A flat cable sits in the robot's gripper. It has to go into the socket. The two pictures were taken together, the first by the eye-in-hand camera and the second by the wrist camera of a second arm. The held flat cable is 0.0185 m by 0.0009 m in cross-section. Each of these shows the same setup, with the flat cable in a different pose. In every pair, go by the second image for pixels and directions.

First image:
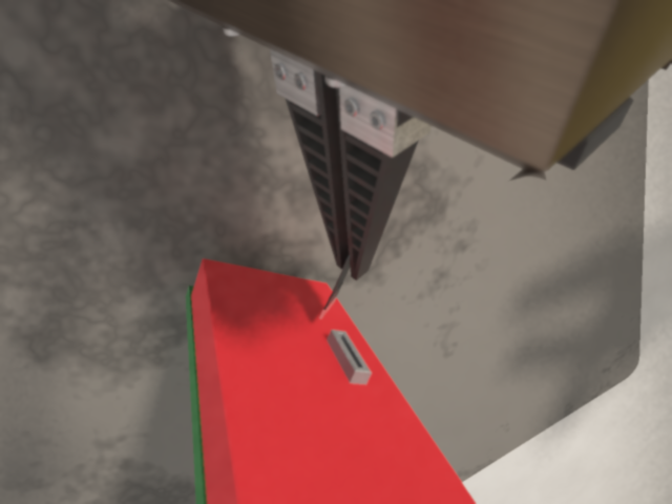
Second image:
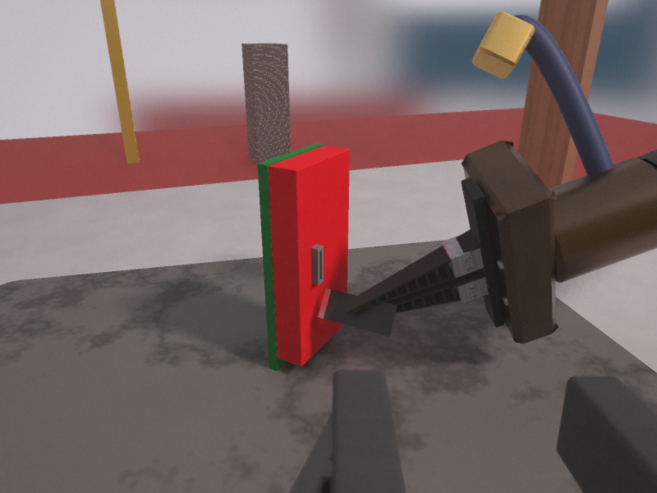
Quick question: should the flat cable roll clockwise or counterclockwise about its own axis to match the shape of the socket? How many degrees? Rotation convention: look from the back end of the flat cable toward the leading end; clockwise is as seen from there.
35 deg counterclockwise
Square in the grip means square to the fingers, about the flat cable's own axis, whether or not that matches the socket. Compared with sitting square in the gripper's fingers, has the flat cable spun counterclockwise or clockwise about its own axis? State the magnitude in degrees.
25 deg counterclockwise
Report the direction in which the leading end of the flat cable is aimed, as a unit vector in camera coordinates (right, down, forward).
[-0.85, -0.16, 0.51]

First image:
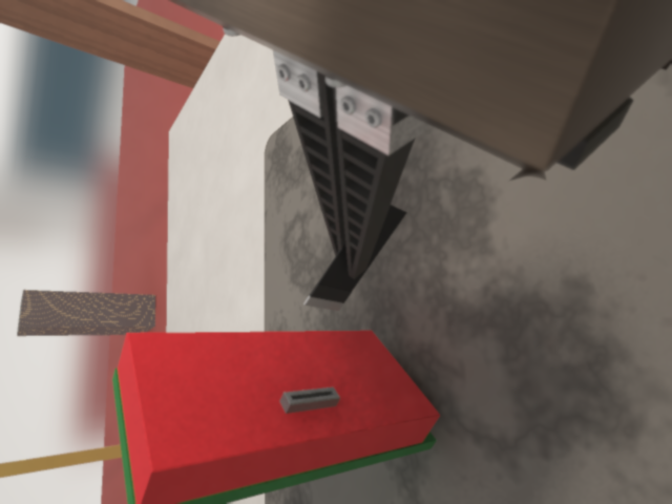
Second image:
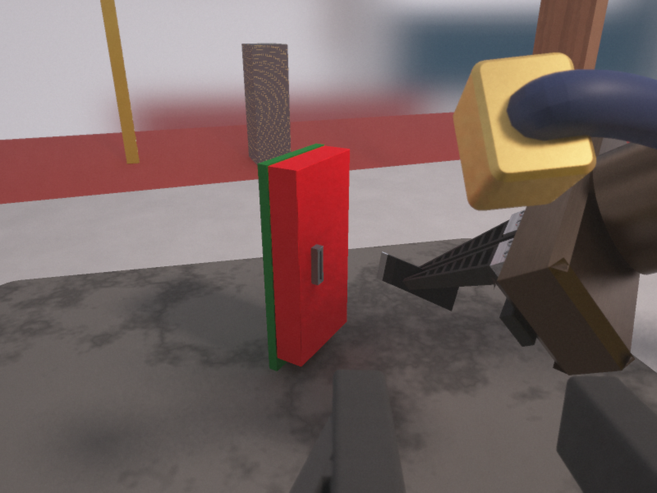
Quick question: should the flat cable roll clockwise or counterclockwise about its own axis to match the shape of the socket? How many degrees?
3 deg clockwise
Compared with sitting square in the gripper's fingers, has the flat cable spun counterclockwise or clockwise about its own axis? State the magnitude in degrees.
15 deg clockwise
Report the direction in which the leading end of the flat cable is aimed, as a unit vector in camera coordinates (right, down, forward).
[-0.83, -0.36, 0.43]

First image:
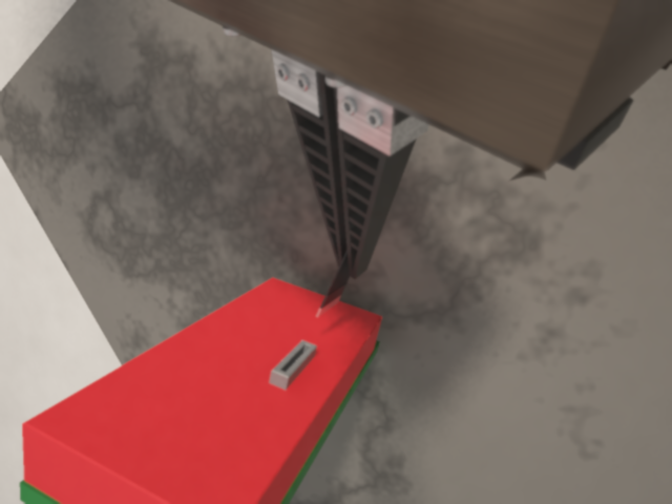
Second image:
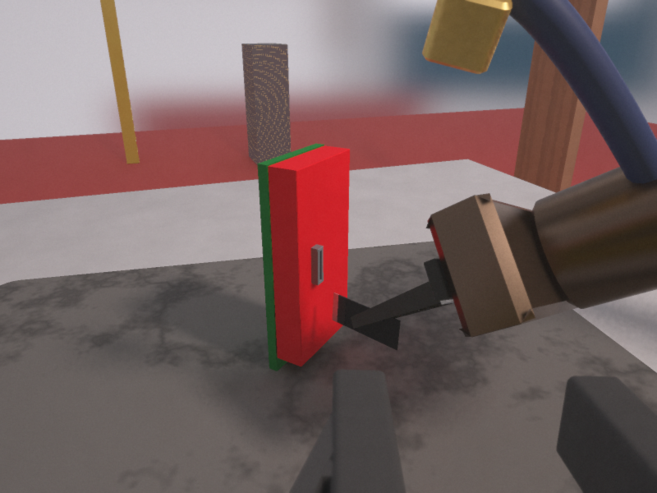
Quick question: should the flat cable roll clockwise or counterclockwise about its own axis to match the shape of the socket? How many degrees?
4 deg counterclockwise
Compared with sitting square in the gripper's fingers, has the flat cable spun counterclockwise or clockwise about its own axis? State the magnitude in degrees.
15 deg counterclockwise
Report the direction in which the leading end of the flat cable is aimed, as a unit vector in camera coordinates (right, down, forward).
[-0.74, -0.26, 0.62]

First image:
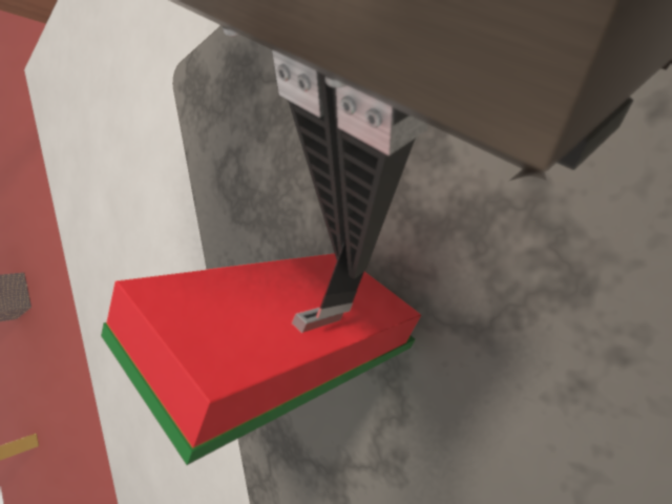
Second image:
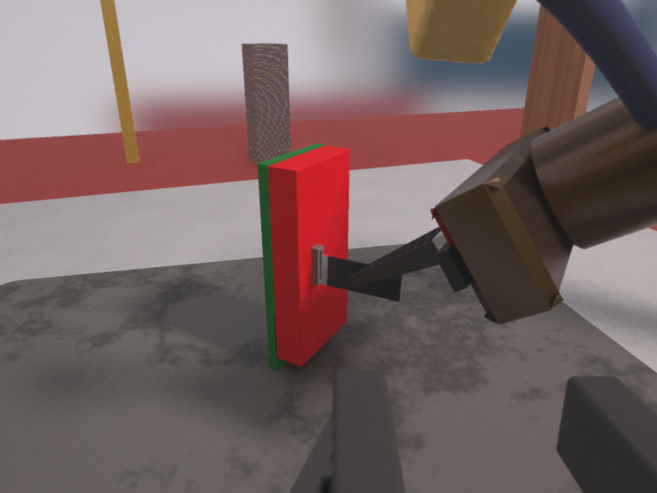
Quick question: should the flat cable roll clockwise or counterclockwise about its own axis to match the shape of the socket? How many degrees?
4 deg counterclockwise
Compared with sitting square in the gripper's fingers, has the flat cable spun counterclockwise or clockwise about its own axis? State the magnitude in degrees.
4 deg clockwise
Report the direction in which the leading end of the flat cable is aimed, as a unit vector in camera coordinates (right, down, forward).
[-0.90, -0.18, 0.39]
